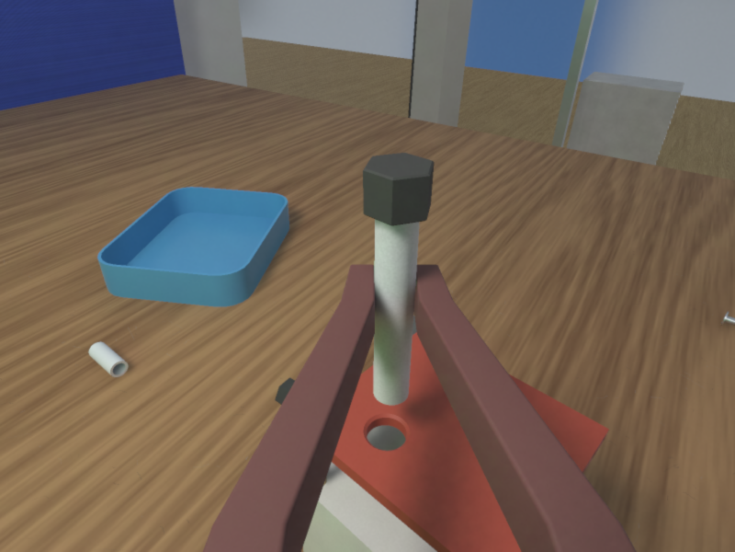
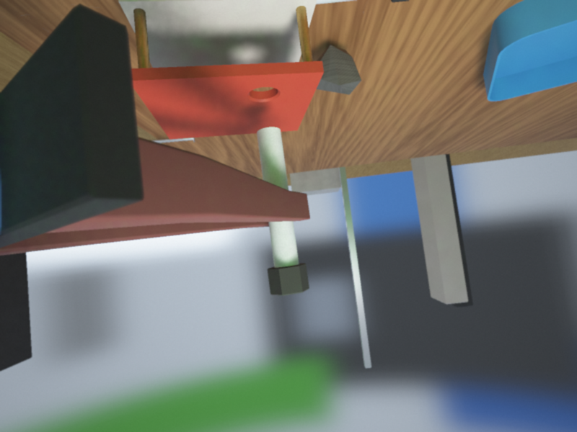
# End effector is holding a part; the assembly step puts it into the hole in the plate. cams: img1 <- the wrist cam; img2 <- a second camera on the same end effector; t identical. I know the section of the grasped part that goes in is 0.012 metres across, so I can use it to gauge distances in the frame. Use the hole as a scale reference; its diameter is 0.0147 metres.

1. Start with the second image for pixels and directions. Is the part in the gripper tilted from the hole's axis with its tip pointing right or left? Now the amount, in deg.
left, 1.1°
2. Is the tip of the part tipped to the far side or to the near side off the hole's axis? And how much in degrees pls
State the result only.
far side, 0.8°
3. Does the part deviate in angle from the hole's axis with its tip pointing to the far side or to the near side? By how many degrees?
far side, 0.8°
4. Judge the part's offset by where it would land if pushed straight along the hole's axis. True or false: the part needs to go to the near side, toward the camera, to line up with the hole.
True
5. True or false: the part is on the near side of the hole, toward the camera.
False
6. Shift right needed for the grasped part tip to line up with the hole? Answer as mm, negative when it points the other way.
-0.3
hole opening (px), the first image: [386, 431]
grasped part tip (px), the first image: [391, 391]
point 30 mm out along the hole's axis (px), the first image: [390, 370]
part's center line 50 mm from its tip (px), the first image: [395, 267]
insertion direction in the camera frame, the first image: [-0.02, 0.84, 0.55]
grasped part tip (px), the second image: [268, 131]
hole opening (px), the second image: [263, 94]
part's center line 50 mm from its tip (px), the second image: [281, 229]
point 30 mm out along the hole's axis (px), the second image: [270, 152]
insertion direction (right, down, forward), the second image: [-0.12, -0.99, 0.08]
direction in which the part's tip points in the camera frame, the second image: [-0.13, -0.99, 0.09]
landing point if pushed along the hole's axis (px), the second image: [264, 96]
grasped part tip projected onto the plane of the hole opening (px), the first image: [388, 428]
